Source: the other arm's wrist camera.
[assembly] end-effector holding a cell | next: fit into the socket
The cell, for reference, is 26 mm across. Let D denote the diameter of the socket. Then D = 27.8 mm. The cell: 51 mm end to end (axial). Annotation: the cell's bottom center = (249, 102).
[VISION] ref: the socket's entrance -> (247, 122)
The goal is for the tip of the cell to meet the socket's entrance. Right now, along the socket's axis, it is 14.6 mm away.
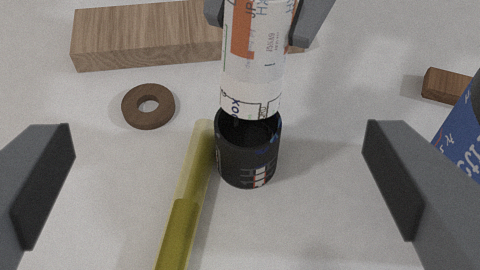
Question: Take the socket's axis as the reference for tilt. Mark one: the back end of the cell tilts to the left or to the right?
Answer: right
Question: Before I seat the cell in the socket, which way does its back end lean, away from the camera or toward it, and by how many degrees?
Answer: Away from the camera, by 17.6 degrees.
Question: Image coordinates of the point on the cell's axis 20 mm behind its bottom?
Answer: (253, 61)
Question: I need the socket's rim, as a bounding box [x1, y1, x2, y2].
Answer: [217, 98, 278, 147]
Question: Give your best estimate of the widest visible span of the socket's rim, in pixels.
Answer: 60
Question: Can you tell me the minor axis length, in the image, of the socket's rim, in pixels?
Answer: 49
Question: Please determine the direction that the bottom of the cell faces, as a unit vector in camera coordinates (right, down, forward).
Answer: [-0.08, 0.78, 0.62]
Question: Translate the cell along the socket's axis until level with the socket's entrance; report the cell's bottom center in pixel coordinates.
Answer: (248, 122)
